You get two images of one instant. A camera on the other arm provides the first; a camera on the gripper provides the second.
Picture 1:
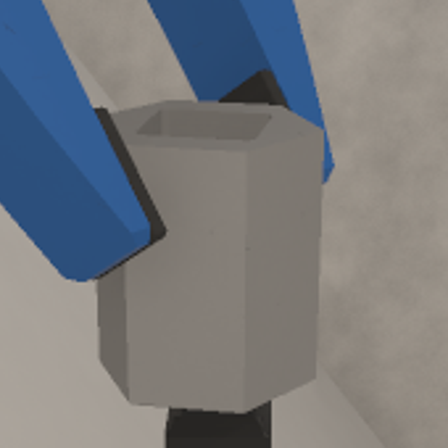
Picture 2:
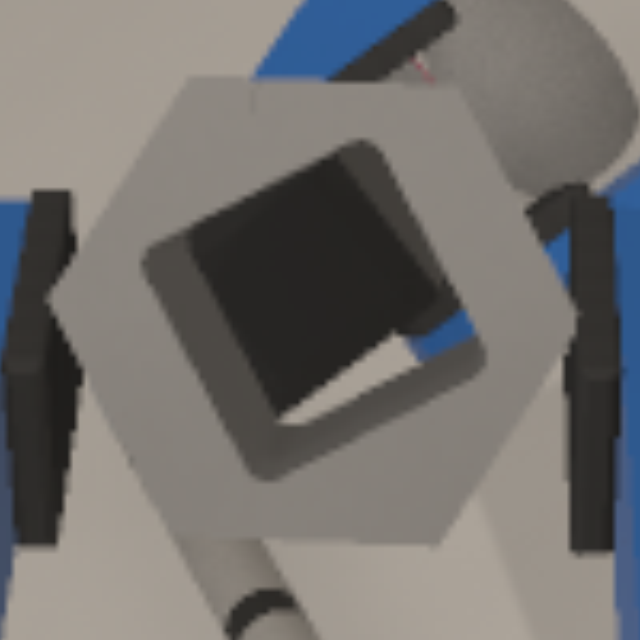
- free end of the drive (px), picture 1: [218, 402]
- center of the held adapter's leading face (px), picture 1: [206, 371]
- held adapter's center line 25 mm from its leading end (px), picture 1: [205, 163]
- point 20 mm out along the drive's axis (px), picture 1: [216, 242]
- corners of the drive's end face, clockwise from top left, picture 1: [178, 386], [262, 386], [261, 418], [173, 418]
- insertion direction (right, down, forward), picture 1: [0.00, 0.91, 0.41]
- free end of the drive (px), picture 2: [293, 278]
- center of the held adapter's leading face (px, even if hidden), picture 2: [333, 280]
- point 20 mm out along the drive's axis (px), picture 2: [270, 309]
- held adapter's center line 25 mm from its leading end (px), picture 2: [317, 305]
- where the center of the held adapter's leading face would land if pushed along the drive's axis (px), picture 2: [337, 274]
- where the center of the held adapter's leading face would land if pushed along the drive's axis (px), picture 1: [207, 409]
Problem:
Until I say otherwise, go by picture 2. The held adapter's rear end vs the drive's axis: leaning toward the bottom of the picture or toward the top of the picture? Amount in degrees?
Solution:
up, 2°
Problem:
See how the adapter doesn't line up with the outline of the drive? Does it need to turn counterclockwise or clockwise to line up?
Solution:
counterclockwise
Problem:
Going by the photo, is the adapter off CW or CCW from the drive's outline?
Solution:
It's off 9° CW.
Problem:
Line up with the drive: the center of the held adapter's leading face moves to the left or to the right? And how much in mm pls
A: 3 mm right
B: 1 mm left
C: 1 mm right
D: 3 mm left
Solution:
D
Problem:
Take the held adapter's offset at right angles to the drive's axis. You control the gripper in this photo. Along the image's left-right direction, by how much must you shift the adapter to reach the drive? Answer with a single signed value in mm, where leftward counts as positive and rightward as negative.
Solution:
+3 mm
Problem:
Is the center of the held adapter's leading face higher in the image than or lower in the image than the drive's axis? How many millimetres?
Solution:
0 mm
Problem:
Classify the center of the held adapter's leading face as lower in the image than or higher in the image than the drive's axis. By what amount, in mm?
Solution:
0 mm
